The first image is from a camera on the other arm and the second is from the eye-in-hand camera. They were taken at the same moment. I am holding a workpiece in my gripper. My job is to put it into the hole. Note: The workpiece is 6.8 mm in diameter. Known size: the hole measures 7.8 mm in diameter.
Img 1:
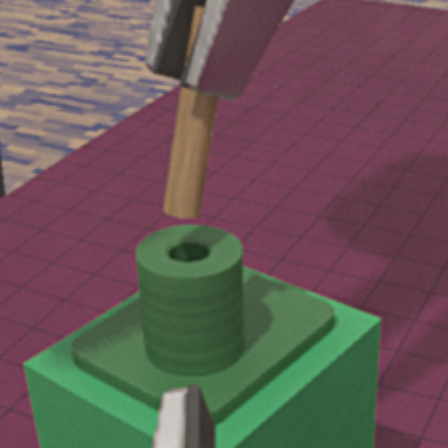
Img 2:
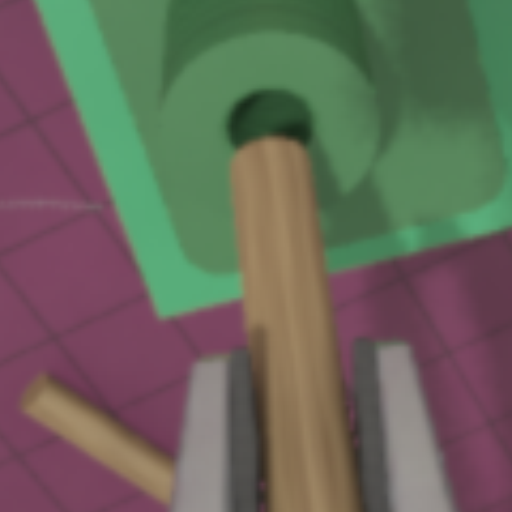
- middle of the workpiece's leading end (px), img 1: (181,212)
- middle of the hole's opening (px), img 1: (189,250)
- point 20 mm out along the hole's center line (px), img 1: (184,150)
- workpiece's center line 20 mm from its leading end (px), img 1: (198,103)
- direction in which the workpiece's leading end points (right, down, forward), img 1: [-0.21, 0.96, 0.20]
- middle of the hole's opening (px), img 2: (270,131)
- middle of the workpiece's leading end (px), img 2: (270,166)
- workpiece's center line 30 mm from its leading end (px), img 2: (310,479)
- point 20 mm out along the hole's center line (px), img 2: (280,260)
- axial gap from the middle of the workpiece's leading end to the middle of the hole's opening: 8.4 mm
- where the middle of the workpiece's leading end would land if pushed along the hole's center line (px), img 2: (266,117)
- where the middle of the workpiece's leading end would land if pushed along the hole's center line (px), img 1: (183,253)
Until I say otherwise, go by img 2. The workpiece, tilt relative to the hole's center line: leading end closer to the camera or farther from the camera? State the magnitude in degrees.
closer, 15°
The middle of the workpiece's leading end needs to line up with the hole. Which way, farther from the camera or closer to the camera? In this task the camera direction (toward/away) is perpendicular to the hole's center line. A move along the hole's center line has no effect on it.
farther
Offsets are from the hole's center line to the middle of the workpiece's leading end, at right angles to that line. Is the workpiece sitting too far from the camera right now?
No
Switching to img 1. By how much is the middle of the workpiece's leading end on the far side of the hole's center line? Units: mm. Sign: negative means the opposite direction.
-1.1
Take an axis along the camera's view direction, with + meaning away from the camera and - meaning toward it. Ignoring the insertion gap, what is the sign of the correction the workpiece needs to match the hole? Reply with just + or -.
+
